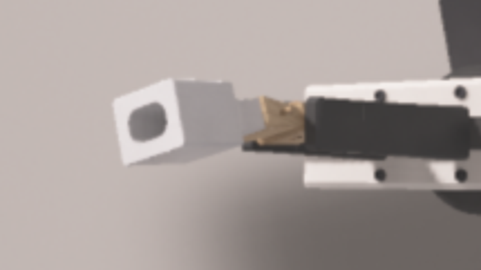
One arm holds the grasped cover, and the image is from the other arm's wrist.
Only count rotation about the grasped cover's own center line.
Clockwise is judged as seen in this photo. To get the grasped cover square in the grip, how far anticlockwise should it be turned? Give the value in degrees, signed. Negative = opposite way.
-14
